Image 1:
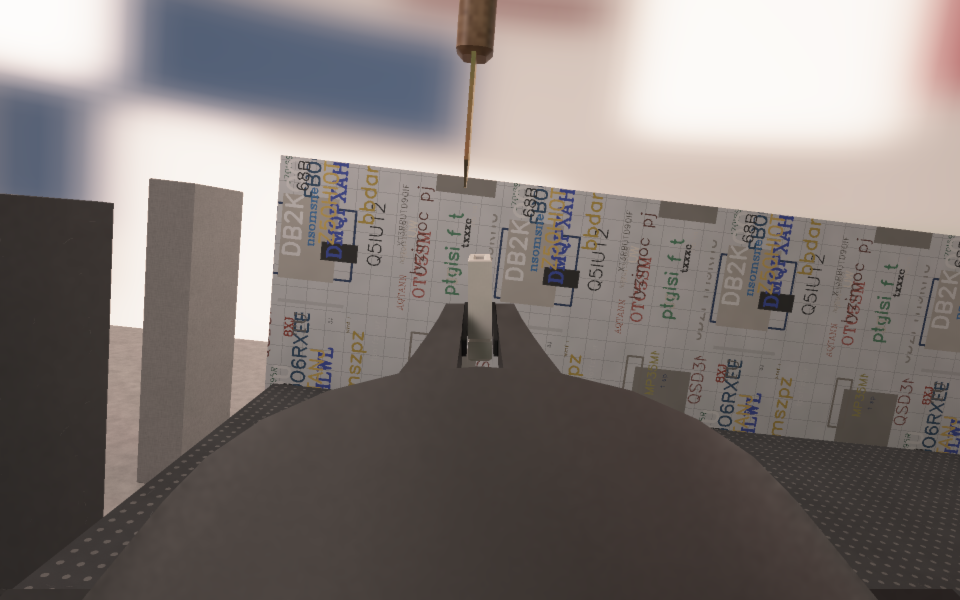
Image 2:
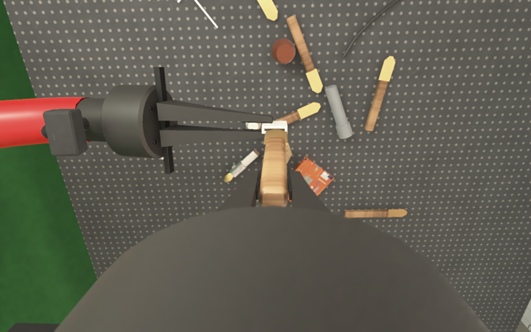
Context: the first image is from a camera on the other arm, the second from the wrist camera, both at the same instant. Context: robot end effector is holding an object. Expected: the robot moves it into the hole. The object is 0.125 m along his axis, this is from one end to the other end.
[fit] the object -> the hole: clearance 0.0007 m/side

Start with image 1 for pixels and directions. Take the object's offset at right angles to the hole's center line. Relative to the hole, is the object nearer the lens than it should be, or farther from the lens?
Farther
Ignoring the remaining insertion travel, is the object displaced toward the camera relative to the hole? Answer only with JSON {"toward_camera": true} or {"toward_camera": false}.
{"toward_camera": false}
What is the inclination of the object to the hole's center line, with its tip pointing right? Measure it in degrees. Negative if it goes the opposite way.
-4.5
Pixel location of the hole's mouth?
(480, 256)
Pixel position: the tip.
(465, 187)
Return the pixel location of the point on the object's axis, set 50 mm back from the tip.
(477, 18)
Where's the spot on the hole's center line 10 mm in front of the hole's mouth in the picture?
(480, 225)
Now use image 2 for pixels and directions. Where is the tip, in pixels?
(276, 129)
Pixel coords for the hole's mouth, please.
(274, 130)
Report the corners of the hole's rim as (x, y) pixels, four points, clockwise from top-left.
(264, 128), (284, 128), (284, 131), (264, 131)
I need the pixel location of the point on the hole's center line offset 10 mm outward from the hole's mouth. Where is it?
(274, 132)
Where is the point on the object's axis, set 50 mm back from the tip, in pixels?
(275, 148)
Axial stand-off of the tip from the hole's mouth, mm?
21.7 mm
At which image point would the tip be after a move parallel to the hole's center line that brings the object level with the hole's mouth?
(276, 125)
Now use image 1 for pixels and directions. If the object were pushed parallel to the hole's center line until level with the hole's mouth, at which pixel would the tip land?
(465, 256)
